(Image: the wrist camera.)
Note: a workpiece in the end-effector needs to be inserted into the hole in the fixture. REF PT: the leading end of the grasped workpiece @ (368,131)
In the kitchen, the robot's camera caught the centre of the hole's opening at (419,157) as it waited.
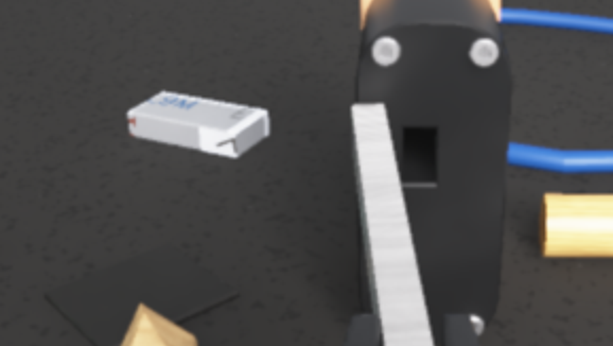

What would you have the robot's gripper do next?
Tilt the workpiece's rear end 6° to the left and 2° nearer to the camera, pivoting on its tip. Move the workpiece 9.5 mm to the right and 5.2 mm further from the camera. Then slide it straight in.
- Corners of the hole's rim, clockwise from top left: (402,128), (436,128), (435,184), (402,184)
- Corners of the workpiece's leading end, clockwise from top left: (351,104), (383,103), (384,156), (353,158)
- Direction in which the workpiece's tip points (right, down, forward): [-0.12, -0.48, 0.87]
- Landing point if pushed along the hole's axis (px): (368,129)
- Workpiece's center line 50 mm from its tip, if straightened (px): (354,277)
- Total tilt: 7°
